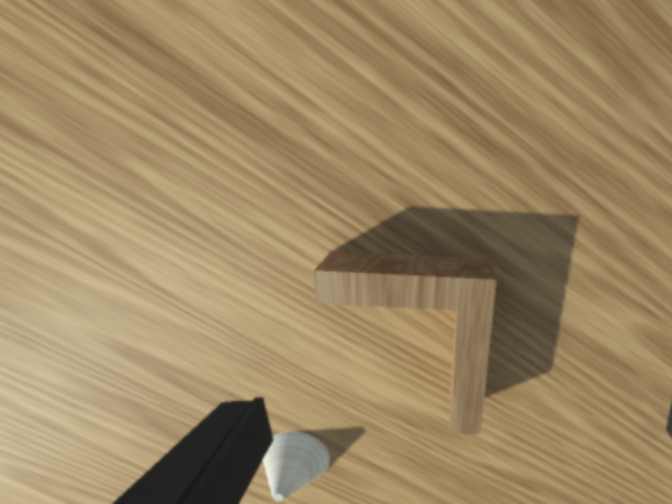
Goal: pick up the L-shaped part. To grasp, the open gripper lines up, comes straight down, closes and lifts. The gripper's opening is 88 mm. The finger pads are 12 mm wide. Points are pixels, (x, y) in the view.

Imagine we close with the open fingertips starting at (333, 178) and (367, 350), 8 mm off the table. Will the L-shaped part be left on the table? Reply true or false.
false
